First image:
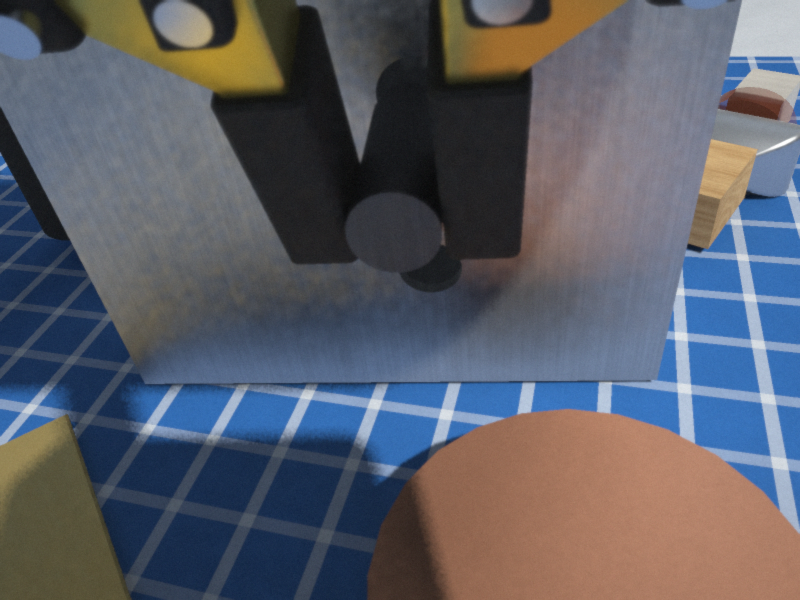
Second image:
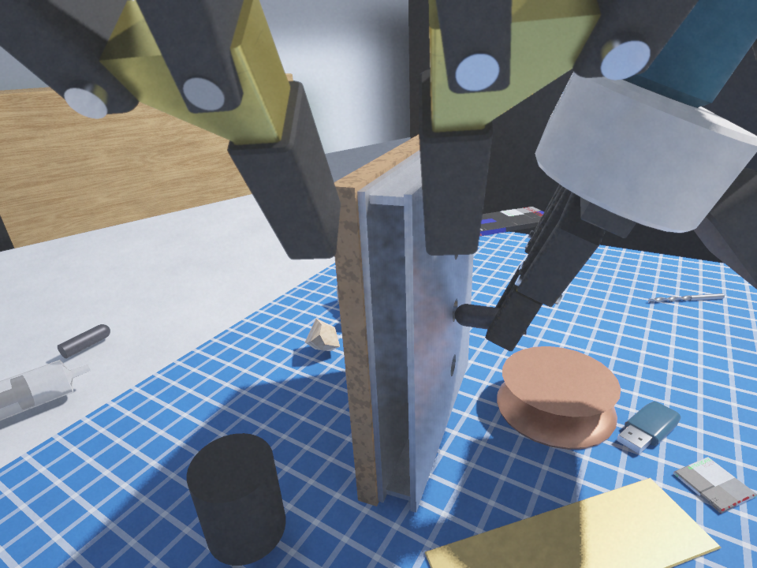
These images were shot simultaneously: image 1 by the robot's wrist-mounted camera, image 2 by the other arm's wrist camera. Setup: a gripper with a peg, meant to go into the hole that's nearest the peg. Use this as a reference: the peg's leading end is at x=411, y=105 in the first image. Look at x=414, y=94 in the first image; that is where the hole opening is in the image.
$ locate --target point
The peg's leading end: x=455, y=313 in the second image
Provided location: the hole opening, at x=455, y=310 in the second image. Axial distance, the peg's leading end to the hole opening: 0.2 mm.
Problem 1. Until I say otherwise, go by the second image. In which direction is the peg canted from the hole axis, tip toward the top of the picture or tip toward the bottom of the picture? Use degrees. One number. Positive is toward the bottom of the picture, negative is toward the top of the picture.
+1
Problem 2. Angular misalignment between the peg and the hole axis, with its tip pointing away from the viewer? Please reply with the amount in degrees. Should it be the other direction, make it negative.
0
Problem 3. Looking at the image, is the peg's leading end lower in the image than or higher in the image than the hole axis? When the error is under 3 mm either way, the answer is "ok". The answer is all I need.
ok
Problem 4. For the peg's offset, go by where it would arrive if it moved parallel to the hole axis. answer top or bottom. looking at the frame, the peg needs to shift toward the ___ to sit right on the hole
top
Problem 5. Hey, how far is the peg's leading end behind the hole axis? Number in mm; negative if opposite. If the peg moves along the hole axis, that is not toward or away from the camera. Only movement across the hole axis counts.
0
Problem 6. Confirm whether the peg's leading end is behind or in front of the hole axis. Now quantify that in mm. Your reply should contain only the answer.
0 mm
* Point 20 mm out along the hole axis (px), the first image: x=405, y=156
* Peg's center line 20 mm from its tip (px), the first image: x=403, y=167
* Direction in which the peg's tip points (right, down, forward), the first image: [0.07, -0.65, 0.76]
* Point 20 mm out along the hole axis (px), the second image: x=494, y=315
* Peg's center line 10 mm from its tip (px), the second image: x=474, y=316
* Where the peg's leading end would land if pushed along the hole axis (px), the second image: x=454, y=313
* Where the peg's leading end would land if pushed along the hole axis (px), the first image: x=411, y=105
